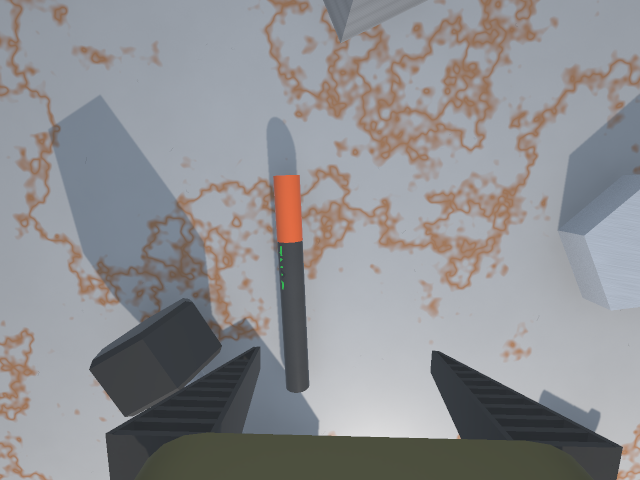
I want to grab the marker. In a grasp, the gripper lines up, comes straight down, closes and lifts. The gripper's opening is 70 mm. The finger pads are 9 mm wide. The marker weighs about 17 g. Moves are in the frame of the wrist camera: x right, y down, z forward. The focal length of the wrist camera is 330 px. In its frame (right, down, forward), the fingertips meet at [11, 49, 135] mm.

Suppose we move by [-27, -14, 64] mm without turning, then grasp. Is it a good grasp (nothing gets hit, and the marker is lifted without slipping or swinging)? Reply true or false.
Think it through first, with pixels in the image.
Open fingertips: [235, 297] and [351, 299]
Their height above the table: 22 mm
Way in: clear.
Between the pads: nothing. They close 6 mm short of it.
Answer: false

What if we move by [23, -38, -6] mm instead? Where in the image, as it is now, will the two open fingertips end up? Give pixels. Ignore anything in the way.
[317, 267] and [496, 271]

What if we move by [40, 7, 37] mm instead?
[348, 345] and [482, 348]
